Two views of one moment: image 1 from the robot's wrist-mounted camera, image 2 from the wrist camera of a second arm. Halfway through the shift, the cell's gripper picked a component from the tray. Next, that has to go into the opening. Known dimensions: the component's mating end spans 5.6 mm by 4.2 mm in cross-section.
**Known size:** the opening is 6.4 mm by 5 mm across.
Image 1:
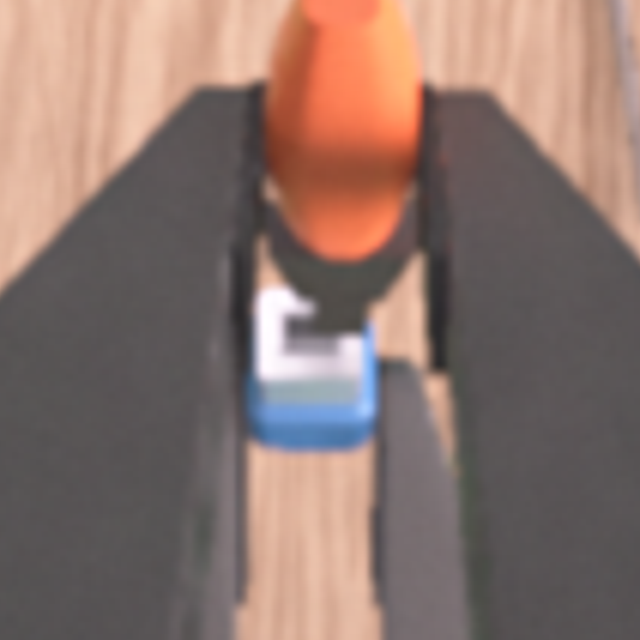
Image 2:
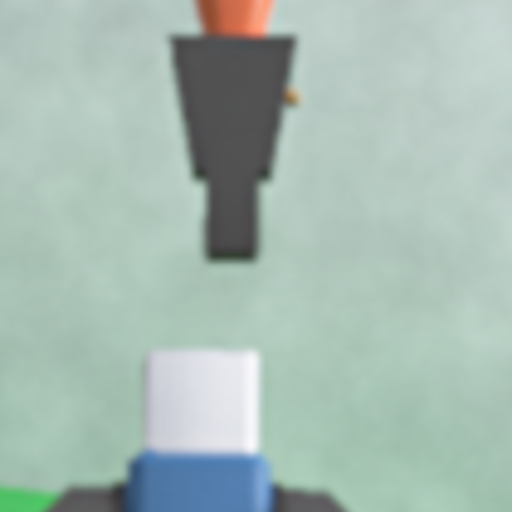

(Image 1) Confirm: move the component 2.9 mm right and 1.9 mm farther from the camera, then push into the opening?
Not yet. That move goes the wrong way. Move the component 2.9 mm left and 1.9 mm farther from the camera. Then push it straight in.
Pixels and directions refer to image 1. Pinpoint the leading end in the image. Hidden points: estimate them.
[339, 319]
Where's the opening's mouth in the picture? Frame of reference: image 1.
[310, 333]
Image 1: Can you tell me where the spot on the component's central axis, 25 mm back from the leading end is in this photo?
[341, 216]
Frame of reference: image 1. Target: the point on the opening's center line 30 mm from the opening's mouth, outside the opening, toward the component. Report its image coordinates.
[309, 223]
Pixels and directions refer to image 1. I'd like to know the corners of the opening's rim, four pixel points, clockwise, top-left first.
[280, 310], [342, 310], [341, 357], [279, 357]
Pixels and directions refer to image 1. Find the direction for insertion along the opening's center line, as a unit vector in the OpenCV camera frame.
[-0.03, 0.50, 0.87]
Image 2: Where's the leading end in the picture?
[232, 258]
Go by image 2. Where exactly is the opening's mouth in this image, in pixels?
[200, 363]
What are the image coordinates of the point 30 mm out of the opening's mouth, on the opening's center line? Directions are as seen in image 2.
[205, 76]
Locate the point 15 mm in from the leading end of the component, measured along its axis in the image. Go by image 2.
[232, 115]
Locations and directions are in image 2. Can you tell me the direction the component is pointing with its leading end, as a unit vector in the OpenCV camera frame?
[-0.01, 0.98, -0.22]
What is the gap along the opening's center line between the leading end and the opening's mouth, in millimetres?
10.1
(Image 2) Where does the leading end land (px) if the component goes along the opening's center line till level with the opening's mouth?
[230, 359]
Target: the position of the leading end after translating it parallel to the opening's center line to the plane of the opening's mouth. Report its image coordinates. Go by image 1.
[338, 352]
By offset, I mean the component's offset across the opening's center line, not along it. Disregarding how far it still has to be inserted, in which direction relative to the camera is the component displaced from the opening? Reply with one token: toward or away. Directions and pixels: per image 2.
toward
